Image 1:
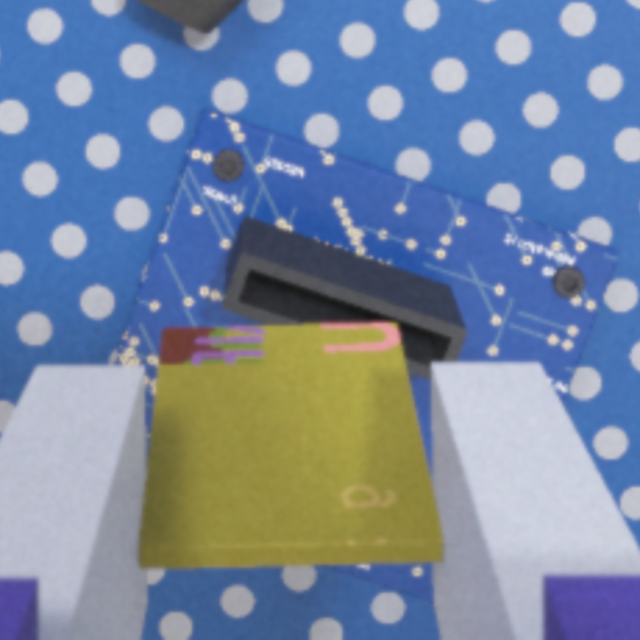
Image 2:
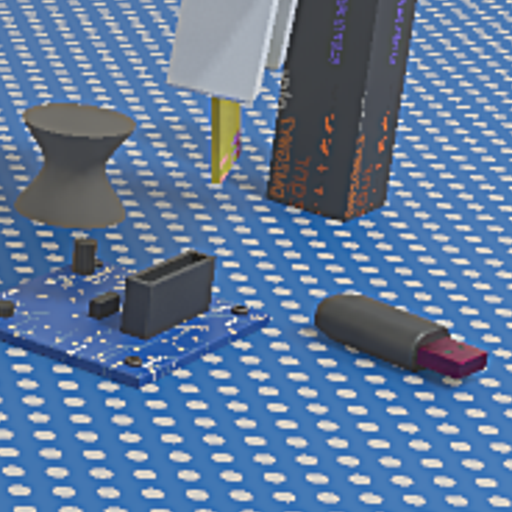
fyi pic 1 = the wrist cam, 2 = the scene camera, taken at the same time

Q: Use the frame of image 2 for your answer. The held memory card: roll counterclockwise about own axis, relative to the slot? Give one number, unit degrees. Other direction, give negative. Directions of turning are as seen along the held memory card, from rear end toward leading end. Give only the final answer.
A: 20
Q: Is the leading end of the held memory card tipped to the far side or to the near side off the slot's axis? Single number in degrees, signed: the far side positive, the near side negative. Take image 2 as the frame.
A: 0
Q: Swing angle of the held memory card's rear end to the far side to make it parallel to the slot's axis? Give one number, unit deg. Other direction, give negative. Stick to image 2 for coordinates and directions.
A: 0
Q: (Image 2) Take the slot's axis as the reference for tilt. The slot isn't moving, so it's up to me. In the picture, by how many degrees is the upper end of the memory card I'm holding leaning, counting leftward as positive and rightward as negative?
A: 7°
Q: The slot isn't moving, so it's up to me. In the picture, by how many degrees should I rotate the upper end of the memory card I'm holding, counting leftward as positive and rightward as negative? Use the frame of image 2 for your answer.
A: -7°
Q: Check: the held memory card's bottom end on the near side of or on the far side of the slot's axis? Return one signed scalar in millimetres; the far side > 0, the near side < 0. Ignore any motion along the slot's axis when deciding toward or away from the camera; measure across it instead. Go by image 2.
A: 6.5
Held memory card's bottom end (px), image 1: (279, 333)
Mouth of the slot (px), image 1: (345, 319)
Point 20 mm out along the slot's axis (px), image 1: (356, 397)
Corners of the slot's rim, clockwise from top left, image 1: (249, 268), (452, 337), (440, 370), (237, 301)
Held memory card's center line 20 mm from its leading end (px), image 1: (286, 457)
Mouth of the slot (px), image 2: (171, 267)
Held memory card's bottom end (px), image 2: (226, 169)
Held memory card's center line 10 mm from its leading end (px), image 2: (225, 128)
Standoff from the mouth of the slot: 23.7 mm
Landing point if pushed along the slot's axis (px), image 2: (214, 263)
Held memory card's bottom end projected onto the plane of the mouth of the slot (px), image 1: (277, 250)
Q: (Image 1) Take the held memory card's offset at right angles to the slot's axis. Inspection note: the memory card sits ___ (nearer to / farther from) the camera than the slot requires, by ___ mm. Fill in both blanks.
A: Nearer to, 9.3 mm
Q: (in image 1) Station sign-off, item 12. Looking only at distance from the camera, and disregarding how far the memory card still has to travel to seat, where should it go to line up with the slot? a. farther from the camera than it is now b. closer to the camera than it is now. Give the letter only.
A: a
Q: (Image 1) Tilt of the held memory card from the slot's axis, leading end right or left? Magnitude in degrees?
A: 1° left
